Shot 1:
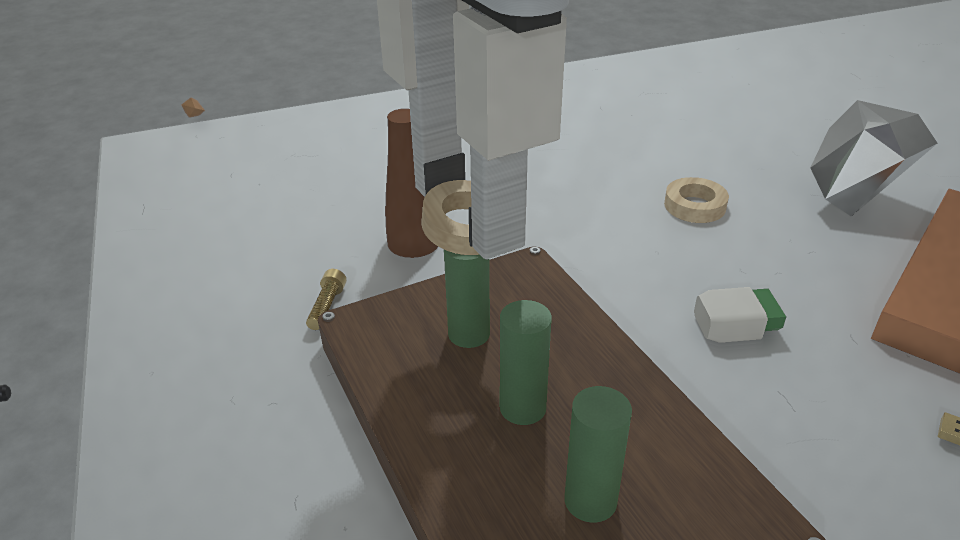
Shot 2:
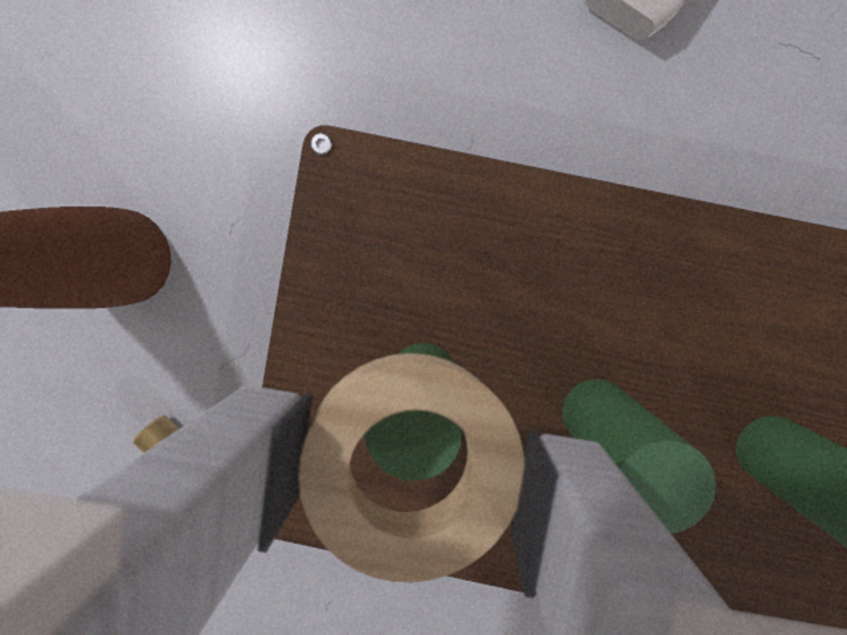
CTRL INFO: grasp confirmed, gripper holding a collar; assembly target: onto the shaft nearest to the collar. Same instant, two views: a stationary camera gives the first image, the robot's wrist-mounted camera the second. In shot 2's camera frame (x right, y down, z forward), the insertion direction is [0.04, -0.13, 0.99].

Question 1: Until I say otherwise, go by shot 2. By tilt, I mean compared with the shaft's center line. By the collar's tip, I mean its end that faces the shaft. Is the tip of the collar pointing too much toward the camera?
No
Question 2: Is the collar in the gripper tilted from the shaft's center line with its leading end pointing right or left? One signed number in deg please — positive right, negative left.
-8
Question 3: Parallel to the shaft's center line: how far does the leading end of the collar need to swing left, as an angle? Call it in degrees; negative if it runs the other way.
-8
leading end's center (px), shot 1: (465, 225)
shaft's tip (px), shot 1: (466, 246)
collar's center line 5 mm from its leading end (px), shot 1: (467, 216)
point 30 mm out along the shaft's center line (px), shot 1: (464, 184)
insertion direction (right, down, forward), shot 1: [0.02, 0.79, 0.62]
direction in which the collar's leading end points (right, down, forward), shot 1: [-0.12, 0.72, 0.69]
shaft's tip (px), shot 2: (412, 434)
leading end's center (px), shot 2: (409, 454)
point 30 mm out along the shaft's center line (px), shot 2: (399, 506)
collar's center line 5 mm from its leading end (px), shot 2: (411, 464)
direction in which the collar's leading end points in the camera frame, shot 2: [-0.11, -0.08, 0.99]
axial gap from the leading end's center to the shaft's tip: 10 mm
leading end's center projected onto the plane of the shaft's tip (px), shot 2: (412, 434)
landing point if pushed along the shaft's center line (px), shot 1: (466, 246)
